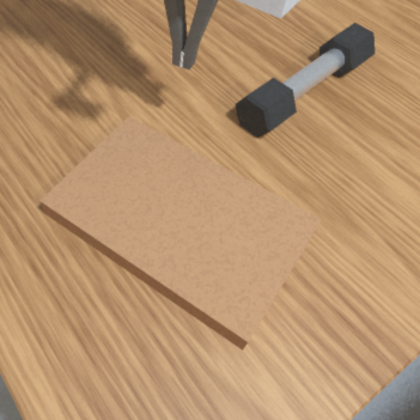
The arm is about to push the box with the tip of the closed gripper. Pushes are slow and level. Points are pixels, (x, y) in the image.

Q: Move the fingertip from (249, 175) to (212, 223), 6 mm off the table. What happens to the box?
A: It slides, and turns clockwise by about 15° (seen from above).
